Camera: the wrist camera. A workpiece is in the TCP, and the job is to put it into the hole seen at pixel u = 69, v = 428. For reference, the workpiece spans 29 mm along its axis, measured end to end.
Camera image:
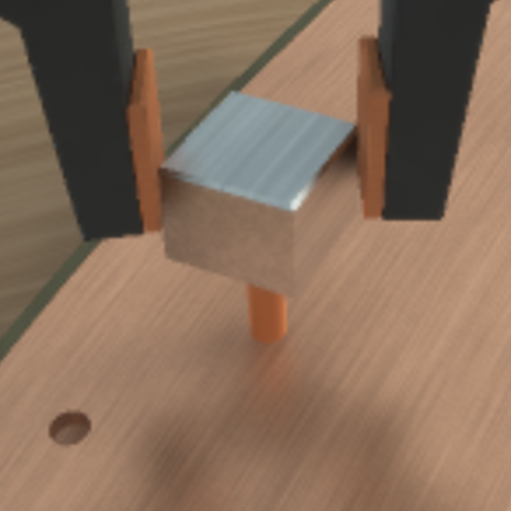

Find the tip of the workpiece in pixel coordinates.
[268, 329]
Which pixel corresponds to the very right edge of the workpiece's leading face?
[286, 326]
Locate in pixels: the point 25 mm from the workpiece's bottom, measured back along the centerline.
[261, 169]
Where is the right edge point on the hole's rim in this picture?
[90, 423]
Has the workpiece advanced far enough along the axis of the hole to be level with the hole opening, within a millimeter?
Yes
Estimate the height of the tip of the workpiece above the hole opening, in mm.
0 mm
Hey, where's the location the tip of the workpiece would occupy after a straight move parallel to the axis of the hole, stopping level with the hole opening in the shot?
[268, 330]
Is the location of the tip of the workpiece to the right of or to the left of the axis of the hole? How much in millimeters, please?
Right, 25 mm
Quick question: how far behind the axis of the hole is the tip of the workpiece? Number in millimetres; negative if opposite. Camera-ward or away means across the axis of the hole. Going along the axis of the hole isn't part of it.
+9
